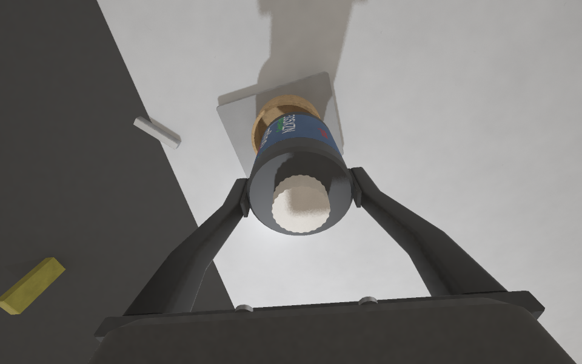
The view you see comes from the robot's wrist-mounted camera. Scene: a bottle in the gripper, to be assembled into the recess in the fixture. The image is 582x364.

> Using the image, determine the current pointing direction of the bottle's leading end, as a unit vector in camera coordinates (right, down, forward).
[0.00, -0.51, 0.86]
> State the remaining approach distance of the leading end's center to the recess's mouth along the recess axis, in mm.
Unclear at this size: roughly 7 to 30 mm. A closer look would help.
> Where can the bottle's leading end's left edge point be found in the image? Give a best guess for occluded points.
[263, 147]
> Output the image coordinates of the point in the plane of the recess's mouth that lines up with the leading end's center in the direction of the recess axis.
[296, 140]
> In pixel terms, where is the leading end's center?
[297, 147]
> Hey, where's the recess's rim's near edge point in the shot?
[287, 104]
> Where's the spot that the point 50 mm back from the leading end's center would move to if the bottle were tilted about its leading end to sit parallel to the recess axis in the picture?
[298, 173]
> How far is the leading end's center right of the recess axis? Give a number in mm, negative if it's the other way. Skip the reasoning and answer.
7.9
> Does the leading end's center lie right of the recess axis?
Yes
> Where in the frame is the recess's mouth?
[288, 140]
